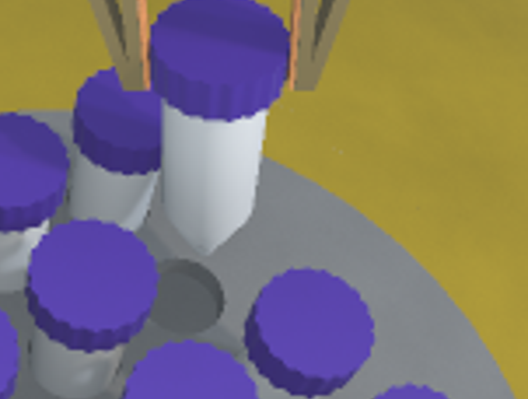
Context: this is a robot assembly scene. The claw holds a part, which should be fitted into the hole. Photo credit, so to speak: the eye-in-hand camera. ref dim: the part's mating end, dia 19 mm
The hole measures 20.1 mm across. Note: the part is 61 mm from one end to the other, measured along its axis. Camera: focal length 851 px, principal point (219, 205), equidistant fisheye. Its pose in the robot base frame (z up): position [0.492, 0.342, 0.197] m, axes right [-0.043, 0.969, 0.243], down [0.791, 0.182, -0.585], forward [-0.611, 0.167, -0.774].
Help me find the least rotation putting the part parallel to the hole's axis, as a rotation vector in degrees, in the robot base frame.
[-11, 0, 0]

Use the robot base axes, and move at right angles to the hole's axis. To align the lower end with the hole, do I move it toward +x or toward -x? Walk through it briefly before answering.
Move to the right ≈ -0.2 mm, along [0.27, 0.96, 0.00]
Move away from the viewer ≈ -7.0 mm, along [-0.96, 0.27, 0.00]
x: -0.2 × 0.27 + -7.0 × -0.96 = 6.7 mm
Final answer: +x

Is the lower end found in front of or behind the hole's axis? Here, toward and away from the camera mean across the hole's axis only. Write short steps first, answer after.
Lower end at (203, 246), hole at (182, 295)
Gap along the axis ≈ 11.0 mm
Pushed straight in, it lands at (192, 272)
Its miss has a component of 25.3 px away from the viewer
Scale that way ≈ 3.63 px/mm
Offset = 25.3 / 3.63 = 7.0 mm
Final answer: Behind

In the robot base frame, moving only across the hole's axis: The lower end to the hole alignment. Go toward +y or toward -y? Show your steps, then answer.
Move to the right ≈ -0.2 mm, along [0.27, 0.96, 0.00]
Move away from the viewer ≈ -7.0 mm, along [-0.96, 0.27, 0.00]
y: -0.2 × 0.96 + -7.0 × 0.27 = -2.1 mm
Final answer: -y

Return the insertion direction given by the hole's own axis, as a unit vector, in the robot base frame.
[0.00, 0.00, -1.00]

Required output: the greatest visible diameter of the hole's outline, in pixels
88 px

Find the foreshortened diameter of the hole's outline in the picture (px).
73 px

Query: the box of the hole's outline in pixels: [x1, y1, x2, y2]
[138, 258, 224, 334]

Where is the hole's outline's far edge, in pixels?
(195, 262)

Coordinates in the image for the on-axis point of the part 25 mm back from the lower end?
(209, 174)

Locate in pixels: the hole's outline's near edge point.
(167, 330)

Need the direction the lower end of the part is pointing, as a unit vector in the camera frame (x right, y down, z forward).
[-0.06, 0.61, 0.79]

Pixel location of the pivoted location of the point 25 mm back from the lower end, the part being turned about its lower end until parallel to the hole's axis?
(232, 177)
